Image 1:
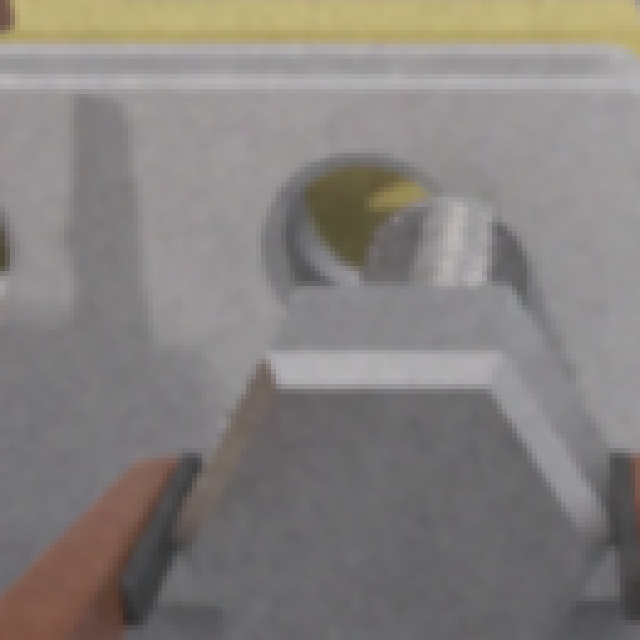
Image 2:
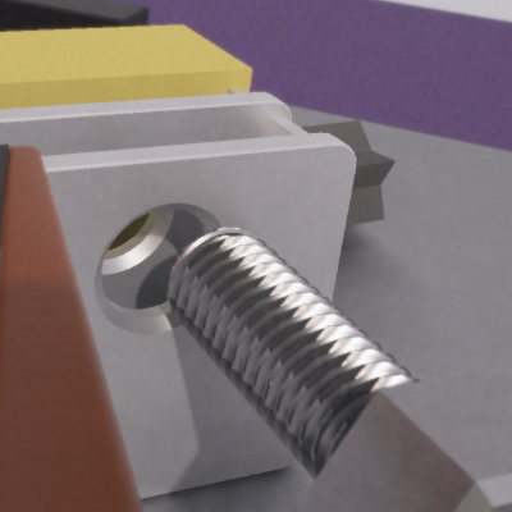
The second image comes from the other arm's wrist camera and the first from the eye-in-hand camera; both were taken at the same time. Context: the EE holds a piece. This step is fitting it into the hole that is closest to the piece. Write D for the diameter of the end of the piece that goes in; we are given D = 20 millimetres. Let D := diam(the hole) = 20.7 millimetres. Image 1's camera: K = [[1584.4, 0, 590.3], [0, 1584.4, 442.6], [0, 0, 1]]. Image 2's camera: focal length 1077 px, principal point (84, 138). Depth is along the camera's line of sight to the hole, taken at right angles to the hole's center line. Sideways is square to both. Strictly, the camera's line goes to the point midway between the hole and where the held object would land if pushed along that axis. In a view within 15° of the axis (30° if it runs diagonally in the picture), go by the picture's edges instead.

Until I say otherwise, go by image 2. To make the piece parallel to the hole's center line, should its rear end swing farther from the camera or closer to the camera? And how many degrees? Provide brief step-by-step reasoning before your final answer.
If it were straight, the piece would be seen about 41° from end-on
It's seen about 41° from end-on
Its rear end leans 41 - 41 = 0°
Answer: 0°
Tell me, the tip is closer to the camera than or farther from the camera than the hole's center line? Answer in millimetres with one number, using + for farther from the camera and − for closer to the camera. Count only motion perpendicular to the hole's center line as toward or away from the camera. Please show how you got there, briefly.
Image 2: tip at (216, 276), hole at (163, 270)
Image 1: tip at (448, 272), hole at (364, 253)
Let g be the gap along the axis, d the offset away from image 2's camera, and s the offset to the right in image 2
s ≈ 5.8 mm
In image 2 it looks 6.8 mm out along the axis: 0.63 g + 0.77 d - 0.02 s = 6.8
In image 1 it looks 10.4 mm across the axis (right is positive): 0.9 d + 0.43 s = 10.4
Solving: g = 0.2 mm, d = 8.8 mm
Answer: +8.8
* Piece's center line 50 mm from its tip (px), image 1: (415, 430)
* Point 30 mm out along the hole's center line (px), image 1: (333, 336)
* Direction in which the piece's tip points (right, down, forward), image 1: [-0.02, -0.39, 0.92]
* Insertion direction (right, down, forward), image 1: [-0.03, -0.40, 0.92]
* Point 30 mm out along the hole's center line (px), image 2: (252, 370)
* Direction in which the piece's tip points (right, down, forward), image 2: [-0.36, -0.37, 0.86]
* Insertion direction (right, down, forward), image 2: [-0.36, -0.37, 0.85]
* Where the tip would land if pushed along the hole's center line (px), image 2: (215, 275)
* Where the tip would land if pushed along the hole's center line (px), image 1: (449, 272)
